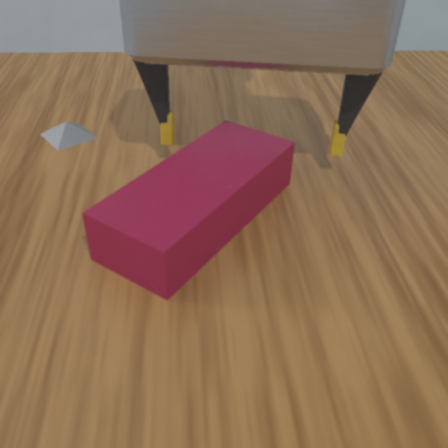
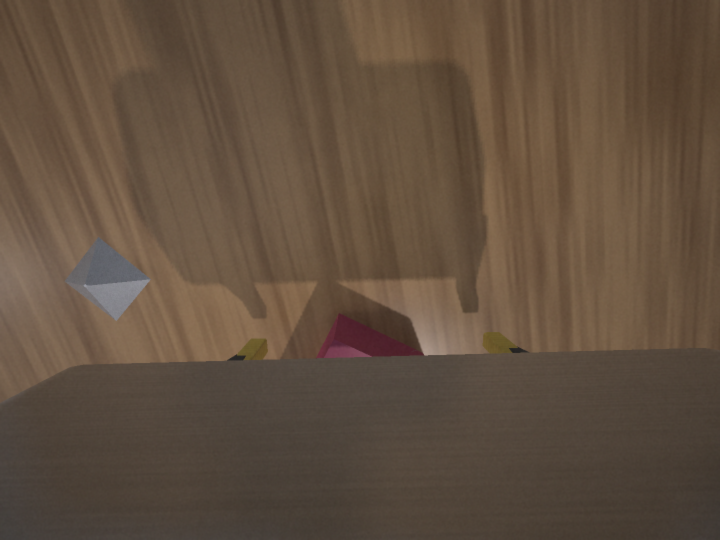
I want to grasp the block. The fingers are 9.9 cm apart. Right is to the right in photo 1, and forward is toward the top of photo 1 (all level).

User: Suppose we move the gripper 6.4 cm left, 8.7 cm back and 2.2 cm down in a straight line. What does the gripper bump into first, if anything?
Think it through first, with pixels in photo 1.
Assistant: Path of the gripper's tip: [250, 147] to [133, 263]
Height above the table: 1.6 cm to -0.6 cm
After 8.0 cm, a finger hits the table at [272, 237].
Answer: The table
